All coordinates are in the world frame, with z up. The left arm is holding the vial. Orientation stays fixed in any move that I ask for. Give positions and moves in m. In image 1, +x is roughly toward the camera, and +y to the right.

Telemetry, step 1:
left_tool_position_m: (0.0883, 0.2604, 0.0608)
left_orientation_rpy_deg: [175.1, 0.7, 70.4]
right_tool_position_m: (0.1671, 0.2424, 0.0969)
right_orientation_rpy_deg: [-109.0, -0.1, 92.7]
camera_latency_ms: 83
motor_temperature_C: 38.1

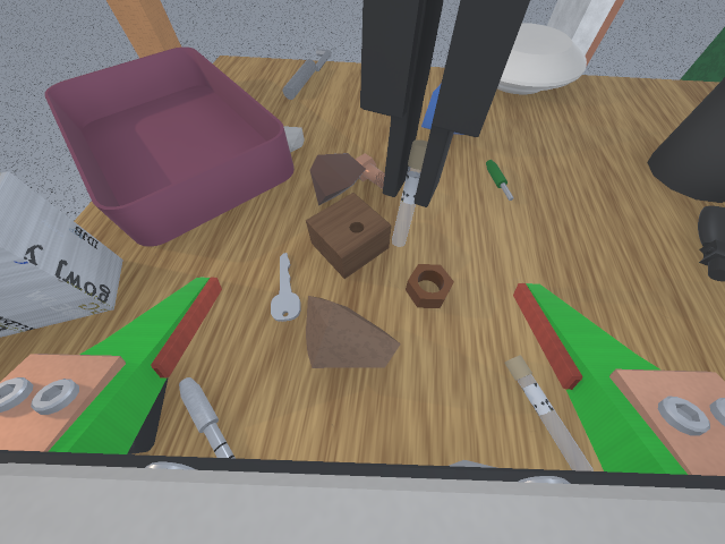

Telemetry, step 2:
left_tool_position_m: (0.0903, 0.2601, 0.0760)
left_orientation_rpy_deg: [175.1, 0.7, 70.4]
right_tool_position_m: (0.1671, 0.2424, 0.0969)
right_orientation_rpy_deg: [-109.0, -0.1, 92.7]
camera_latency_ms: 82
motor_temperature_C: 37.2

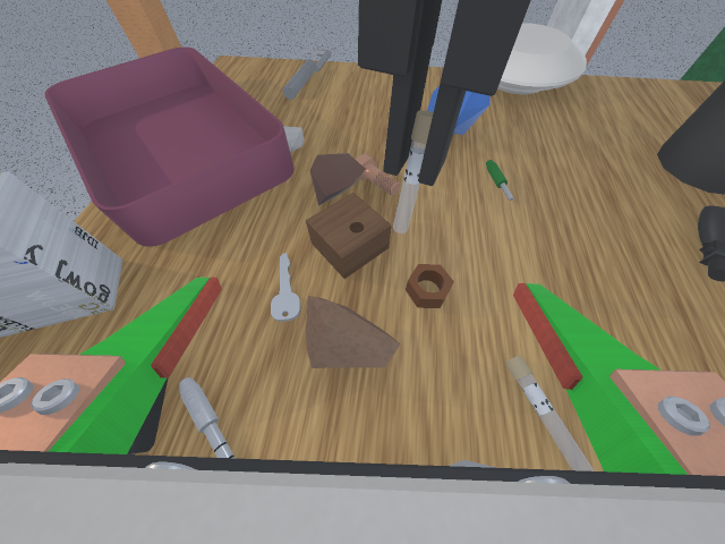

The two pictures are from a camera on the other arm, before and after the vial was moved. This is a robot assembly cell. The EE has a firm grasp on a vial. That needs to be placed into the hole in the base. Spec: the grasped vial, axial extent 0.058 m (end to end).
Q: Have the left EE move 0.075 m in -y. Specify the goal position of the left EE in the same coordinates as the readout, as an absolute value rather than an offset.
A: (0.0903, 0.1851, 0.0760)
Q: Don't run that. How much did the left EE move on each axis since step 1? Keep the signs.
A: (0.0020, -0.0003, 0.0152)
